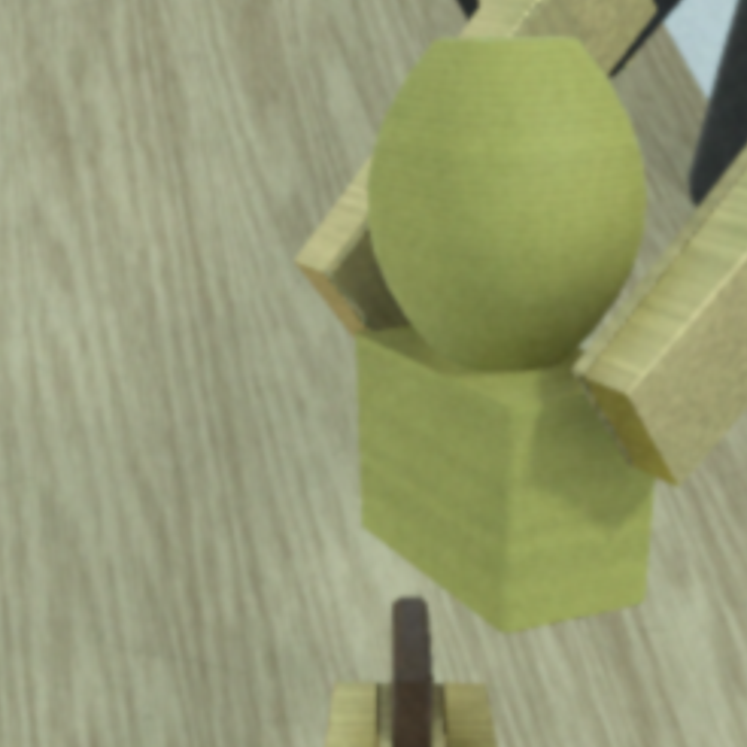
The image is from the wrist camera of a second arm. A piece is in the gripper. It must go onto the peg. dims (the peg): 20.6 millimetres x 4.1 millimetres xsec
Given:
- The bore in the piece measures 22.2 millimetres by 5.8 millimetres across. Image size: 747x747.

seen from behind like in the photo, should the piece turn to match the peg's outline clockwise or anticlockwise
clockwise
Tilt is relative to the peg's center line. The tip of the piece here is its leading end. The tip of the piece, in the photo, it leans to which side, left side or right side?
right
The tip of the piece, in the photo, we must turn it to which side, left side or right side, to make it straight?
left
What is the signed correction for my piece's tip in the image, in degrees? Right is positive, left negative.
-2°
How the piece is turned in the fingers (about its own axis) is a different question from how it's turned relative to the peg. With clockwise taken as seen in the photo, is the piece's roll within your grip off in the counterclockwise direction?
No
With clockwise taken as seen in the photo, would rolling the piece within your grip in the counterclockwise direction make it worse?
No
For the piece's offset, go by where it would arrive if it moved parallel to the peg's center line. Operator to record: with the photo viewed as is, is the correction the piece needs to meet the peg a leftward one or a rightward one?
Leftward
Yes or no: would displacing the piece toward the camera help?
No
